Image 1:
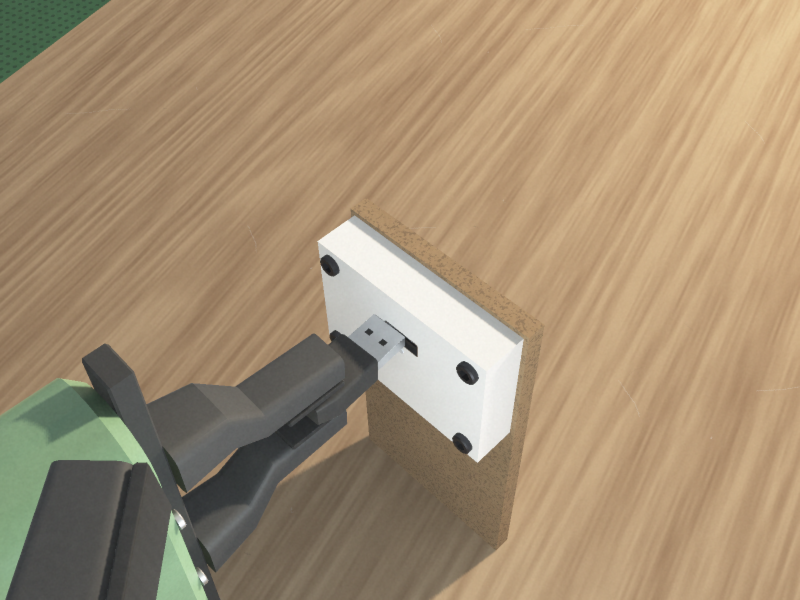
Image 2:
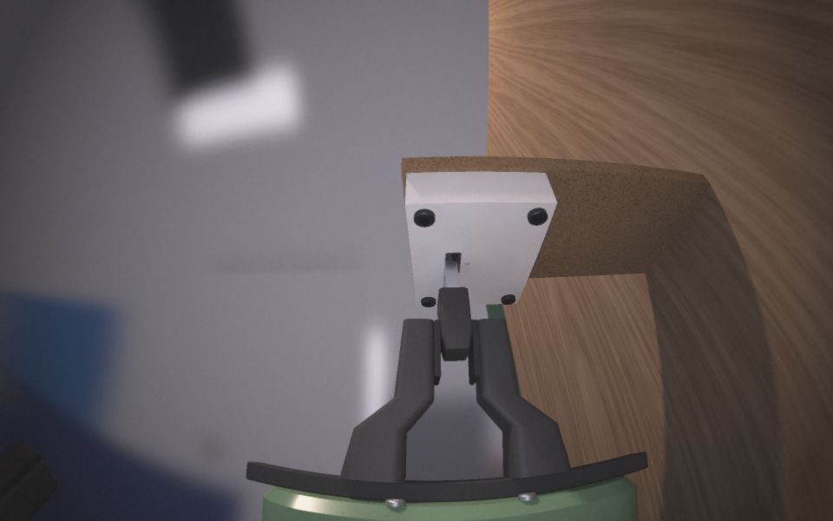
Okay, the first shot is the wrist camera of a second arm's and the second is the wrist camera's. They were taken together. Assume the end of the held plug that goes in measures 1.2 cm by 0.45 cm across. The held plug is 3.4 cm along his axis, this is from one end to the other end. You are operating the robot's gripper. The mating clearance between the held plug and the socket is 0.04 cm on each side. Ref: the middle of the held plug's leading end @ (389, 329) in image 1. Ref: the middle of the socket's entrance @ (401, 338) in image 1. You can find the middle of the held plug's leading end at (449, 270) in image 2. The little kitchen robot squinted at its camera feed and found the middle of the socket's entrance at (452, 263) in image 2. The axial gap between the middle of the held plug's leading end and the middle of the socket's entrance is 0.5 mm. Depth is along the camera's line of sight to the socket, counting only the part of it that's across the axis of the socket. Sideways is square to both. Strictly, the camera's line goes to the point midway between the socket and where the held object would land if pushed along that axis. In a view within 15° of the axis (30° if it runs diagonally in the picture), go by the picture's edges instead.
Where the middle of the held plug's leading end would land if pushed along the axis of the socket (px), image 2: (449, 269)
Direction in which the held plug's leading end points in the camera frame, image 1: [0.67, -0.59, 0.45]
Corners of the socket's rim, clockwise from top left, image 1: (385, 320), (417, 345), (417, 356), (385, 331)

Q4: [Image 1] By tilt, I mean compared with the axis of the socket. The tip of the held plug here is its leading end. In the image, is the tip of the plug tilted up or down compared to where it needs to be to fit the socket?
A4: up

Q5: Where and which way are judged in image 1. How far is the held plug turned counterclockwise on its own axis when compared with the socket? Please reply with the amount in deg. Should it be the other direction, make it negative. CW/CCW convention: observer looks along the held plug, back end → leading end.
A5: -3
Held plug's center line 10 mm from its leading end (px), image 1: (365, 351)
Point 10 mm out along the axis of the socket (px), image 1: (375, 359)
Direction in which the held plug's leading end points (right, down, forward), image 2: [-0.01, -0.78, 0.62]
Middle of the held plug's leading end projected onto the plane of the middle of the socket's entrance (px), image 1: (391, 328)

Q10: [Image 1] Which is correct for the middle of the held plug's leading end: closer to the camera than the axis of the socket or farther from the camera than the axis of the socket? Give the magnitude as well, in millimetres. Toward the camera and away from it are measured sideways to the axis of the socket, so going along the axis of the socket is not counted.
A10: 1.0 mm farther

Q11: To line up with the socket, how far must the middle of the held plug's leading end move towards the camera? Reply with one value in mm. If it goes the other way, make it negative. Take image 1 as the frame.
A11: 1.0
